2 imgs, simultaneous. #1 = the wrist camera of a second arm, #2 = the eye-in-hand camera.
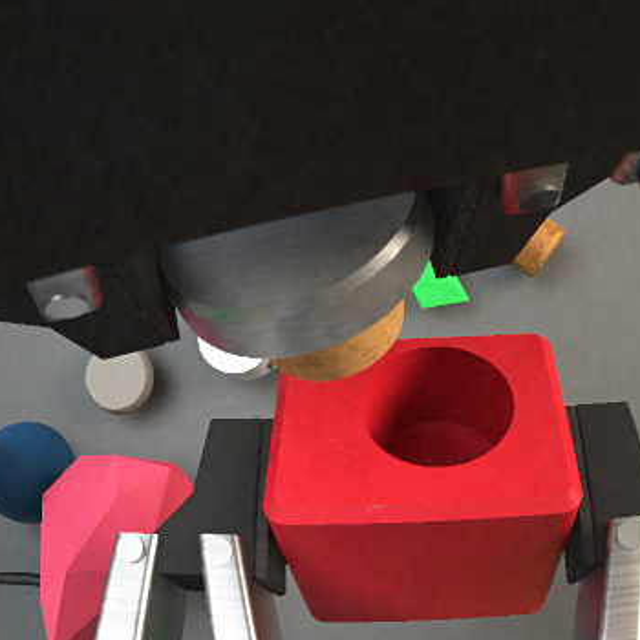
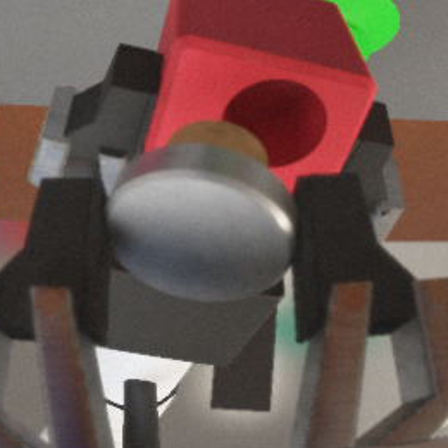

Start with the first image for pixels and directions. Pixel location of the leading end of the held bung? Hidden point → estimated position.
(332, 319)
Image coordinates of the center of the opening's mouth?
(437, 402)
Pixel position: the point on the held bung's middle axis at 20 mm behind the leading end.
(289, 221)
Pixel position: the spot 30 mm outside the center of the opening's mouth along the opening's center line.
(435, 262)
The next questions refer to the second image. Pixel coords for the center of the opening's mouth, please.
(274, 125)
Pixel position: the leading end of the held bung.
(215, 161)
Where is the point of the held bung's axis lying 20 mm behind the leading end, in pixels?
(199, 233)
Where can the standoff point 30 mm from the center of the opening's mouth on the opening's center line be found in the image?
(289, 212)
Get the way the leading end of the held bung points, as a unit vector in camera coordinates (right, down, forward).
[0.19, -0.58, 0.79]
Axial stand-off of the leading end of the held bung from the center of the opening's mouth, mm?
19.3 mm
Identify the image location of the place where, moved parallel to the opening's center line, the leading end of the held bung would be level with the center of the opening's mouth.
(212, 109)
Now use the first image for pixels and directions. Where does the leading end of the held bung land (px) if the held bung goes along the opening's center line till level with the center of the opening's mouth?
(345, 402)
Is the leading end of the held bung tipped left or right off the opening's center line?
right
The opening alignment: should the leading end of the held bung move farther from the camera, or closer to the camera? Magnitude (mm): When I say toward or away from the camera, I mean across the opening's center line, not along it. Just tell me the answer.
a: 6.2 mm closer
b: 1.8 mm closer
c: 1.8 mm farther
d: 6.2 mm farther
b
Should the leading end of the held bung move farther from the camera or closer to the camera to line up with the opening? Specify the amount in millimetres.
closer, 1.8 mm
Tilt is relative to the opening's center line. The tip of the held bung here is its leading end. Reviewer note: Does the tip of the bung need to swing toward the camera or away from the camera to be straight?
The tip needs to swing 6° toward the camera.
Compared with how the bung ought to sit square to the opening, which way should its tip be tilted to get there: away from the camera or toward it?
Toward it
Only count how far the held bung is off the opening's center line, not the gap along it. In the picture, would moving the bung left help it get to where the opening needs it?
No
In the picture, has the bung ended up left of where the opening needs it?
Yes
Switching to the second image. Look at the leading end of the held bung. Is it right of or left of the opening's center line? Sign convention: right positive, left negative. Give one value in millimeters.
-13.7
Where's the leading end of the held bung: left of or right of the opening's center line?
left
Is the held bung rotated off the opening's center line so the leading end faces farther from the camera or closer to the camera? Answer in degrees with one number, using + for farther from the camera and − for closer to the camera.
-3
